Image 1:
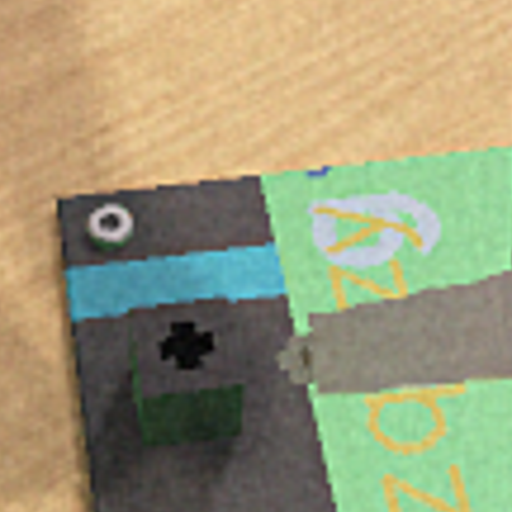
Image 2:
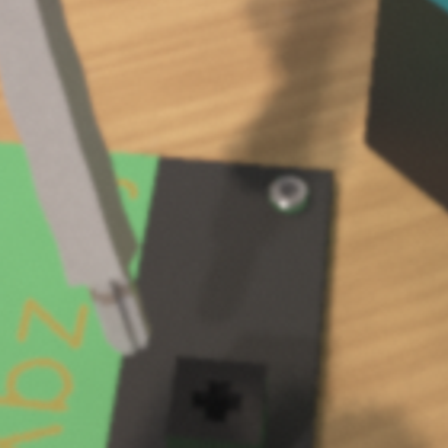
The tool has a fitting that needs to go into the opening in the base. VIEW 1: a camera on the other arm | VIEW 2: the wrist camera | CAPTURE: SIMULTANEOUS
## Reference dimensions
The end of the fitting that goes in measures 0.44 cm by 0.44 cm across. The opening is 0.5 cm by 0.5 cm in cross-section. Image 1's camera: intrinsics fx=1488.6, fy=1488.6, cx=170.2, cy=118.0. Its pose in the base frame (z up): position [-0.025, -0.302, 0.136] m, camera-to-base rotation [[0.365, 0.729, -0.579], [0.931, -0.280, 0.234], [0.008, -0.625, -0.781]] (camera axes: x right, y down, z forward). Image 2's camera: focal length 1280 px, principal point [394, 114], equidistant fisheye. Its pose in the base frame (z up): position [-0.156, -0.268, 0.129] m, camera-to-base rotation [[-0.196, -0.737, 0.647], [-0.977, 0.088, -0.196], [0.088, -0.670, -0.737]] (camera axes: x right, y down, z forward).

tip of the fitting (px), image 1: [293, 361]
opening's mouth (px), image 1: [186, 345]
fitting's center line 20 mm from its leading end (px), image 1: [404, 343]
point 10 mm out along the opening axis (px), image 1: [188, 288]
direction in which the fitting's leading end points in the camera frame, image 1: [-0.37, 0.22, 0.90]
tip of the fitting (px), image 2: [132, 346]
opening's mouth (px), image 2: [217, 399]
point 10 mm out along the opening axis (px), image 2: [214, 349]
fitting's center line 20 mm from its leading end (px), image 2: [73, 173]
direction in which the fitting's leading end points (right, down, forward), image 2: [0.21, 0.92, 0.34]
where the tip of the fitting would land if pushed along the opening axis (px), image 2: [134, 356]
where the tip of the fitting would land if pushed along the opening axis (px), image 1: [291, 372]
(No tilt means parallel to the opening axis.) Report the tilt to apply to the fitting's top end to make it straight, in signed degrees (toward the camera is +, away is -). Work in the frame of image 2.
+31°
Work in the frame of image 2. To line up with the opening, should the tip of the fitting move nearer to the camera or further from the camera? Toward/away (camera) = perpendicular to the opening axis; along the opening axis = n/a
nearer
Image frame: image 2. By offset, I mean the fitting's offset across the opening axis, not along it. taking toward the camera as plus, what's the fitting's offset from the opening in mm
-6.1 mm
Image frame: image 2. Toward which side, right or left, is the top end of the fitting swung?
left
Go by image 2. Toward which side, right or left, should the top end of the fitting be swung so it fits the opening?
right
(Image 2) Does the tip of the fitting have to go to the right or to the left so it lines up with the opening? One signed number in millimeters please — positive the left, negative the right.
-8.2
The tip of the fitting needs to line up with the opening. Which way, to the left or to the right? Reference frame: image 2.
right
